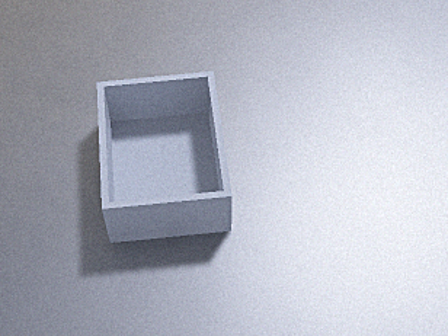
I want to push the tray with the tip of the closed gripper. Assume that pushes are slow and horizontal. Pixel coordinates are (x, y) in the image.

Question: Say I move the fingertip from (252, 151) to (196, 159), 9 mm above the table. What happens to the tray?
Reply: It slides along with almost no turn.
